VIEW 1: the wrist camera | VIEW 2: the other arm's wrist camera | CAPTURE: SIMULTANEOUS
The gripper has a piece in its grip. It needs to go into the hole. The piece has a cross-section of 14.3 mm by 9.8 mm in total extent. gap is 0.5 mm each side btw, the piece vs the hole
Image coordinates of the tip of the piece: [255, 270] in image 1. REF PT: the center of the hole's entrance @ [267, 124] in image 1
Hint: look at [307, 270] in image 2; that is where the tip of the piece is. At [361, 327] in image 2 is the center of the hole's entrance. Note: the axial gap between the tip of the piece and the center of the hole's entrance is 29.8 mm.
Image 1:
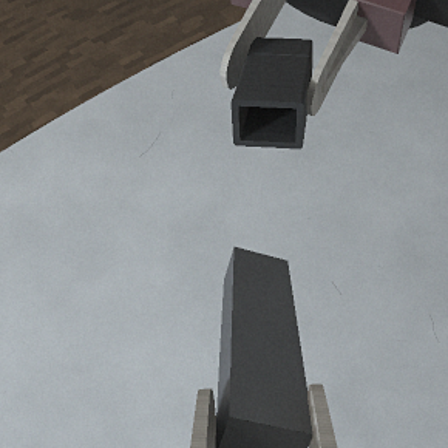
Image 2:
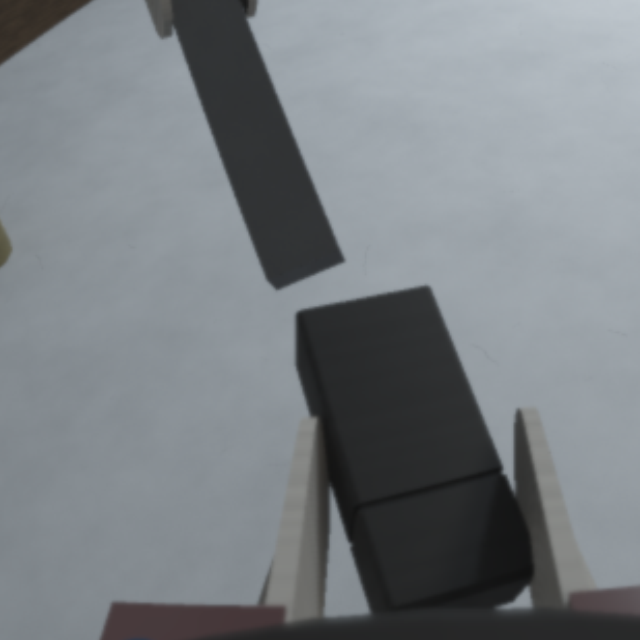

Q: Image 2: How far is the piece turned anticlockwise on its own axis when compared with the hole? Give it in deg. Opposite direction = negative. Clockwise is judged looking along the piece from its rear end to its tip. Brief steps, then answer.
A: Across its tip, its midline runs from [272, 285] to [343, 255]
Matched to the hole, that would run from [271, 283] to [342, 259]
So it's rolled about 17° clockwise
So: -17

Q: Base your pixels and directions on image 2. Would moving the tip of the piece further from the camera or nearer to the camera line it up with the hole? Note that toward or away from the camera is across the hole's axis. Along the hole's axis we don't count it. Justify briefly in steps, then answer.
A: Image 2: tip at [307, 270], hole at [361, 327]
Image 1: tip at [255, 270], hole at [267, 124]
Let g be the gap along the axis, d the offset away from image 2's camera, and s the offset to the right in image 2
s ≈ -5.4 mm
In image 2 it looks 13.0 mm out along the axis: 0.86 g - 0.51 d - 0.01 s = 13.0
In image 1 it looks 37.0 mm out along the axis: 0.54 g + 0.84 d - 0.01 s = 37.0
Solving: g = 29.8 mm, d = 24.8 mm
So: nearer

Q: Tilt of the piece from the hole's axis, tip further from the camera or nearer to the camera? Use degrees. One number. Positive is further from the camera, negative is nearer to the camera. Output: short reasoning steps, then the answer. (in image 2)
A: Tip at [307, 270]
50 mm back along its center line: [221, 50]
If it were straight, that would be at [255, 95]
The difference has a component of 62.9 px nearer to the camera
At about 3.53 px/mm, that's 62.9 / 3.53 = 17.8 mm
Its rear end leans asin(17.8 / 50) = 21° that way, so its tip points further from the camera
So: 21

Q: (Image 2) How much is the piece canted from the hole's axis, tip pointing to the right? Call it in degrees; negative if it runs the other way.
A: 4

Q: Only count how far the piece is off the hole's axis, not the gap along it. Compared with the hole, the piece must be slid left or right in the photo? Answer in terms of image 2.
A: Right

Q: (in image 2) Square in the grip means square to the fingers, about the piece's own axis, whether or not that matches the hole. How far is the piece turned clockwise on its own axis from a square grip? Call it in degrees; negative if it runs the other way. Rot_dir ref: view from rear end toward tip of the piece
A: 19

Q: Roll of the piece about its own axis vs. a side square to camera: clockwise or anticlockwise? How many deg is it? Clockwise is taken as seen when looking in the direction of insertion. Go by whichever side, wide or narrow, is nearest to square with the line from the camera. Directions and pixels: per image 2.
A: clockwise, 4 deg

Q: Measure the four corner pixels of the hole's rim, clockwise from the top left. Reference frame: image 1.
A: [238, 106], [296, 108], [295, 143], [239, 140]

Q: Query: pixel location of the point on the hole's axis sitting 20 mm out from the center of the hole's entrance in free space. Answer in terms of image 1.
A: [257, 167]

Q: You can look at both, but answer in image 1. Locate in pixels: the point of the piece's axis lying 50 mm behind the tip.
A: [260, 384]

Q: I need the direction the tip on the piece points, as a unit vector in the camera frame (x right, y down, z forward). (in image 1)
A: [-0.05, -0.44, 0.90]

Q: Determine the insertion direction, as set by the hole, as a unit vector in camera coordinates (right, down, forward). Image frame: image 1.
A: [0.10, -0.71, 0.69]

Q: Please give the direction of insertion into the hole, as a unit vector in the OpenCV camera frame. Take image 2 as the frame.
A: [0.31, 0.78, -0.54]

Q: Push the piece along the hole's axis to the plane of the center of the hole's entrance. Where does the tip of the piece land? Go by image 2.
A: [350, 410]

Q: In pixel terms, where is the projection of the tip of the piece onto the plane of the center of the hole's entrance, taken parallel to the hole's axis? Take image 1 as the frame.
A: [268, 198]

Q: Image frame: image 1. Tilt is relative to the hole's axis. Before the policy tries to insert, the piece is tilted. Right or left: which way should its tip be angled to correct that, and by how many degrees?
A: Right, 5 degrees

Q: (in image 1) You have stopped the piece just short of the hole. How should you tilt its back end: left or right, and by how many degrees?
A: Left, 5°
